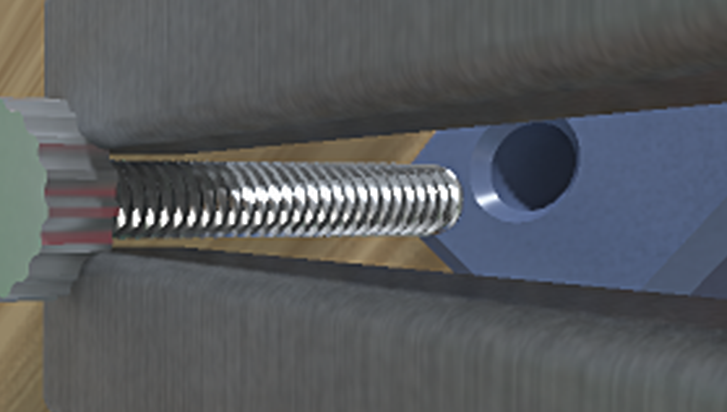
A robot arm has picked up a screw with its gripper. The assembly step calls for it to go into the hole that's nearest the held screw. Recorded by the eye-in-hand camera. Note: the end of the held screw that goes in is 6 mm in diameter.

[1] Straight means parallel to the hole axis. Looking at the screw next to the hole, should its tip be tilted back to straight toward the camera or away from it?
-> Its tip should be tilted back toward the camera.
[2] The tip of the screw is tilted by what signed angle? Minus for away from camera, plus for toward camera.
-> -4°
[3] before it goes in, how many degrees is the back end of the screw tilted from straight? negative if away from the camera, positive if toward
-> +4°
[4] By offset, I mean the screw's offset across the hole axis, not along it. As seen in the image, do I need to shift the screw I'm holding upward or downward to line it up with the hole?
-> upward
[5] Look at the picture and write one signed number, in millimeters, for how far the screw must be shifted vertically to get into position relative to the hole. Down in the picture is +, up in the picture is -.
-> -4 mm
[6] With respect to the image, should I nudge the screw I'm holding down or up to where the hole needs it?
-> up
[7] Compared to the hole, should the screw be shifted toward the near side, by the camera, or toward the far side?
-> Toward the near side, 3 mm.
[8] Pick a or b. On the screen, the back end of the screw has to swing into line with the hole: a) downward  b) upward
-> b
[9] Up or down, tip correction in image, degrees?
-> Down 9°
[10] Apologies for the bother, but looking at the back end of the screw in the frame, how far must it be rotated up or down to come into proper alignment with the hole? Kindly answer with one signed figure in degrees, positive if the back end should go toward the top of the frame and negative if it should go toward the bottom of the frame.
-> +9°
